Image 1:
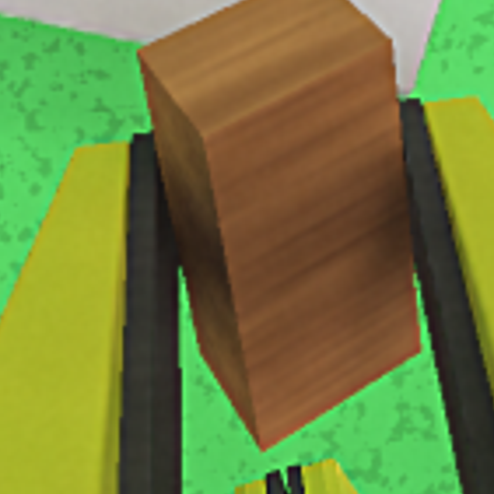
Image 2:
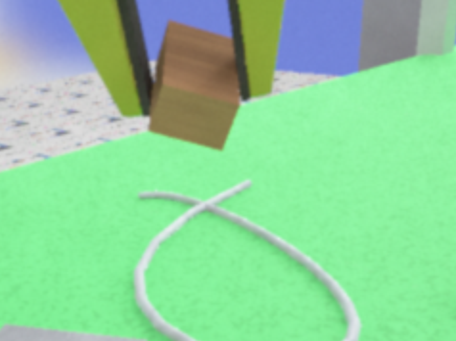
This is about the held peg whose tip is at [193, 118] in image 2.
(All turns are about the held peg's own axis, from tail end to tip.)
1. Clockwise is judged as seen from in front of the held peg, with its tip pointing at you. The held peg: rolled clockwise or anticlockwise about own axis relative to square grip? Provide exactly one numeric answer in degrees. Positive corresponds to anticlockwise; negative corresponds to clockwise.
-27
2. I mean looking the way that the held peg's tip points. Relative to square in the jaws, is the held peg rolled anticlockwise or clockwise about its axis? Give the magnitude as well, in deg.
Anticlockwise, 27°
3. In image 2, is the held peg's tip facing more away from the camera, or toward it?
Toward
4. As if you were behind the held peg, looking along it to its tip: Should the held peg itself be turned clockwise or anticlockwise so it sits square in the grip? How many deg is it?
Clockwise, 27°
